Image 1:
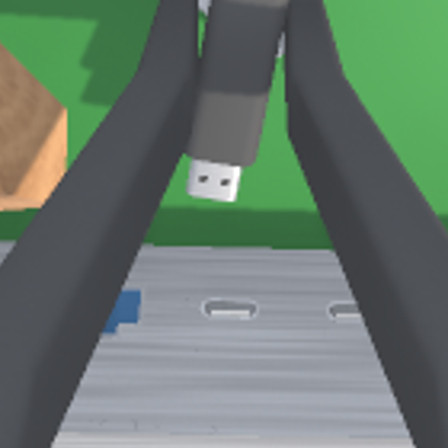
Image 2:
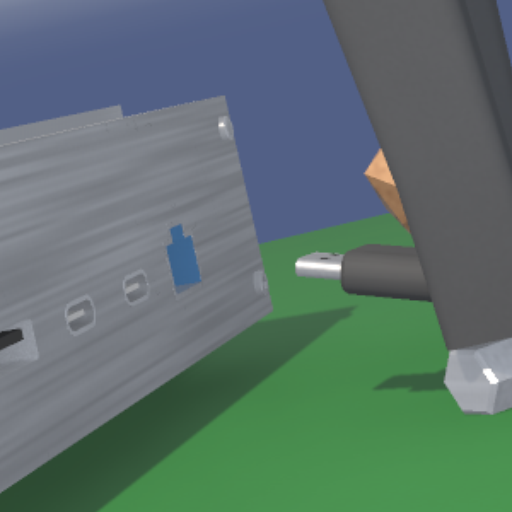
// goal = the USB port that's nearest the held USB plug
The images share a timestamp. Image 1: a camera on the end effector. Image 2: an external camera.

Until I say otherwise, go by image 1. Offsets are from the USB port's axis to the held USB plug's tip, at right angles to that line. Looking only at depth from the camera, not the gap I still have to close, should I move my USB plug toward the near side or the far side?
Toward the near side.

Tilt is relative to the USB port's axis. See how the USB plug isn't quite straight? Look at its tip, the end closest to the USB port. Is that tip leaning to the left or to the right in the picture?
Left

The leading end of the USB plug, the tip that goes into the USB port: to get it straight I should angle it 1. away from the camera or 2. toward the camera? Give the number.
1

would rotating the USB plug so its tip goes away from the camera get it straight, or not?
yes

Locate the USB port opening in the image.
[230, 308]

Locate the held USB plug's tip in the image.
[210, 196]

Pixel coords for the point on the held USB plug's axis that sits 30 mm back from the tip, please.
[245, 21]

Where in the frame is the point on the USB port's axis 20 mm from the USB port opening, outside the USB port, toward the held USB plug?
[236, 216]

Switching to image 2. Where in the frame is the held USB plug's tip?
[306, 263]

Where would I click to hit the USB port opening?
[136, 287]

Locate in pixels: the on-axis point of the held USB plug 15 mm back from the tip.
[414, 273]

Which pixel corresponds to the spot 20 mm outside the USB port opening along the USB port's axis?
[274, 263]

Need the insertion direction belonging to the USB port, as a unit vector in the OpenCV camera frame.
[-0.88, 0.21, 0.43]

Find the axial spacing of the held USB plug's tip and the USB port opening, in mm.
23 mm

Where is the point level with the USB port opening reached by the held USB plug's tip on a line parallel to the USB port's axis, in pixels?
[148, 291]

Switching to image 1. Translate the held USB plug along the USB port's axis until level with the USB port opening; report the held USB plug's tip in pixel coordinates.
[204, 302]

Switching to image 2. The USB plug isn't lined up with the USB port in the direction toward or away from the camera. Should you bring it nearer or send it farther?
Nearer

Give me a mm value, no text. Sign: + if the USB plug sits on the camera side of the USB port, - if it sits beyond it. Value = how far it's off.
-4
